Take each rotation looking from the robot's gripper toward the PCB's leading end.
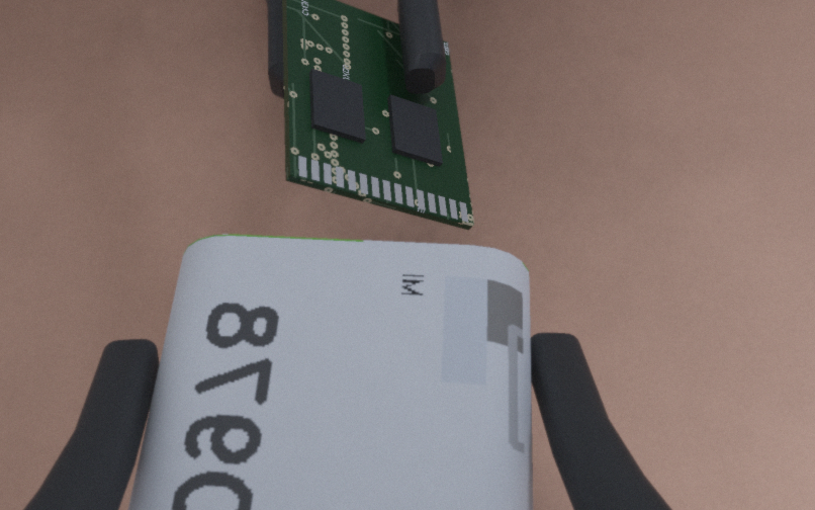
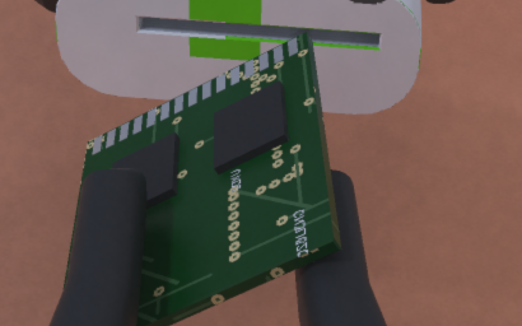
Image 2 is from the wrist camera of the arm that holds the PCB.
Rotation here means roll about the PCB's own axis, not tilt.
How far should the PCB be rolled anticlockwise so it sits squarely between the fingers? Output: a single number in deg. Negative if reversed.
-31
